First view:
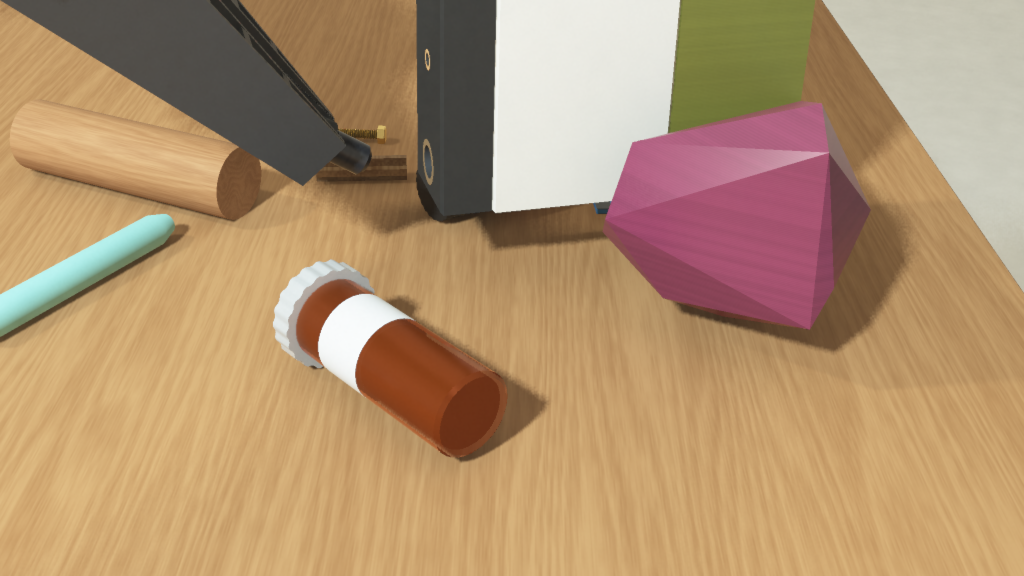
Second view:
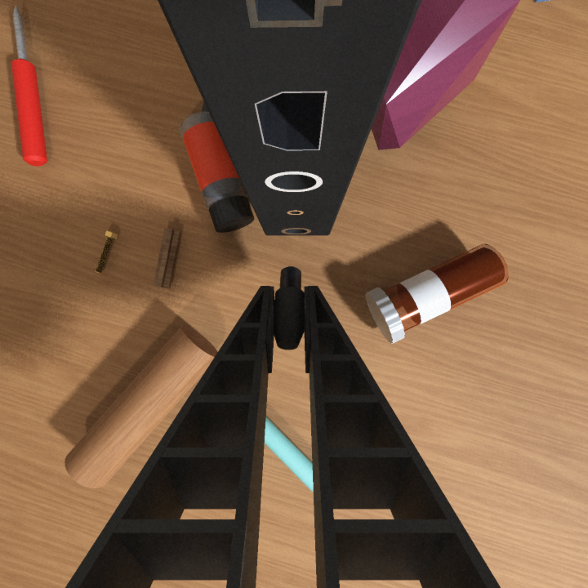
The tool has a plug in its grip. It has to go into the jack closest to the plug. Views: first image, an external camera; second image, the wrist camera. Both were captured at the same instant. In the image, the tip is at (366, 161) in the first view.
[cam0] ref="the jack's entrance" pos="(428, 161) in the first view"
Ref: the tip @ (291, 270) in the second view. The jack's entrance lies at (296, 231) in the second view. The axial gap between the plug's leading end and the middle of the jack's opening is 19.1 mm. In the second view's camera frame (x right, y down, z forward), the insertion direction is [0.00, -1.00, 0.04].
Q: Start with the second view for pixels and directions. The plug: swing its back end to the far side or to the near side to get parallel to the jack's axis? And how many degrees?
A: Far side, 32 degrees

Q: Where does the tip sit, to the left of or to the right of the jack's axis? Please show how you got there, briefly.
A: Tip at (291, 270), jack at (296, 231)
Gap along the axis ≈ 19.1 mm
Pushed straight in, it lands at (291, 230)
Its miss has a component of 5.0 px left
Scale that way ≈ 2.09 px/mm
Offset = 5.0 / 2.09 = 2.4 mm
Answer: Left
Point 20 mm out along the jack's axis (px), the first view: (364, 167)
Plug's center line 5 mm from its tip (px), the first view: (352, 154)
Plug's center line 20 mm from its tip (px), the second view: (289, 306)
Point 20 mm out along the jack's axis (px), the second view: (296, 272)
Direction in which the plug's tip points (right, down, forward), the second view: [0.03, -0.83, 0.56]
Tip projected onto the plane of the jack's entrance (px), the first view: (426, 156)
